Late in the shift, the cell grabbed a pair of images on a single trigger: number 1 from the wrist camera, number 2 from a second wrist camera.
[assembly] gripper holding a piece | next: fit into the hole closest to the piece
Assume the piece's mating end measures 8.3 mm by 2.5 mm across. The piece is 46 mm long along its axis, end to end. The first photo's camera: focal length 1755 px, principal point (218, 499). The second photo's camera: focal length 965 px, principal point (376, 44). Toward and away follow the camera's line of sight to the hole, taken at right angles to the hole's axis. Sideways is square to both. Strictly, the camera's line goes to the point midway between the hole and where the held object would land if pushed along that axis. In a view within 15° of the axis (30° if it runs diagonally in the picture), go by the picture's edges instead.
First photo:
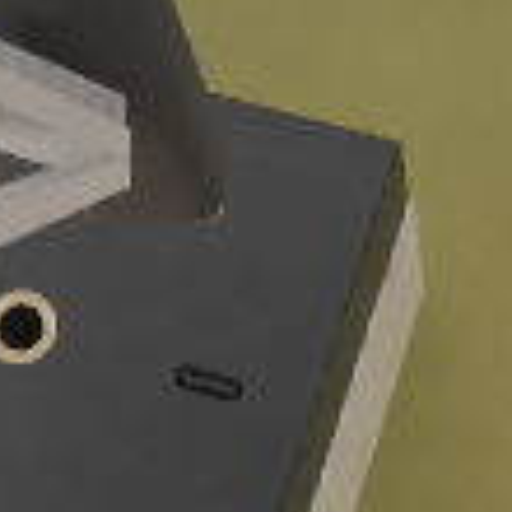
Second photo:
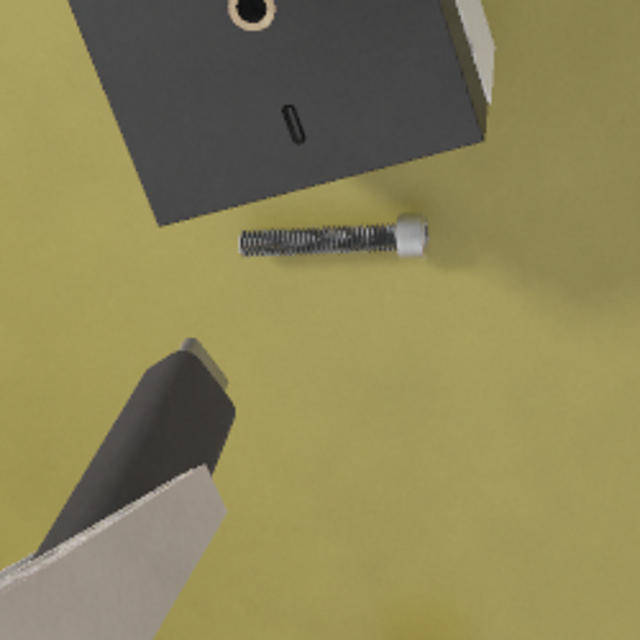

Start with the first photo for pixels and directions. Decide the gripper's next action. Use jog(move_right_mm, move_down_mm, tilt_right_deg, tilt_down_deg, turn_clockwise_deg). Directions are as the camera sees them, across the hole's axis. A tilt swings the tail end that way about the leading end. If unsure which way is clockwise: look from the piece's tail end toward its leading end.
jog(-8.0, -0.5, 1, 4, 17)
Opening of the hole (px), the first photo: (207, 382)
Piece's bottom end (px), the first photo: (172, 209)
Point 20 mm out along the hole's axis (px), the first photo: (180, 346)
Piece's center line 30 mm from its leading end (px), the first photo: (85, 37)
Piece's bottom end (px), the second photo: (205, 363)
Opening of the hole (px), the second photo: (293, 124)
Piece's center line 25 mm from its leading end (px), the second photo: (141, 493)
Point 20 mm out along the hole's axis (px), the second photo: (269, 162)
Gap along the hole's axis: 71.4 mm
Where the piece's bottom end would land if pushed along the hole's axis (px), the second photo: (316, 158)
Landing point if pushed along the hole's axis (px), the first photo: (274, 385)
